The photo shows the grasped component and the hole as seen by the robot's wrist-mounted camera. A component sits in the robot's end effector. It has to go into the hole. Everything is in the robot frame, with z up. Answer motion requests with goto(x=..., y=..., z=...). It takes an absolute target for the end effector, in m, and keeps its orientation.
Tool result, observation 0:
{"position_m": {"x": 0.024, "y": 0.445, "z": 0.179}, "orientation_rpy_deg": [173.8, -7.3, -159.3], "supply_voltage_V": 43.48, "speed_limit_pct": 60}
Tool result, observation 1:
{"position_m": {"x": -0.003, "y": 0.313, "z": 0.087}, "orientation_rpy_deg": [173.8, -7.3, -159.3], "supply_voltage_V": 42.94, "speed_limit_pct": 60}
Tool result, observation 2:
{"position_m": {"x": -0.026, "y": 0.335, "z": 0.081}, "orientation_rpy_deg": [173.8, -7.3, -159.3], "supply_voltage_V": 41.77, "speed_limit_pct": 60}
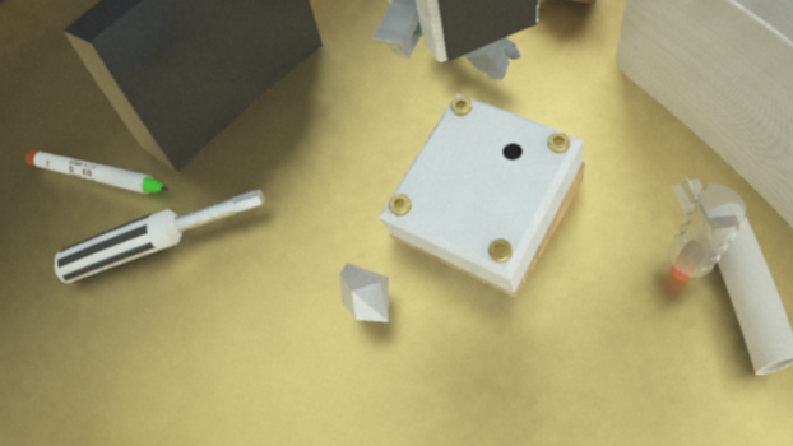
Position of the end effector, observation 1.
{"x": -0.003, "y": 0.313, "z": 0.087}
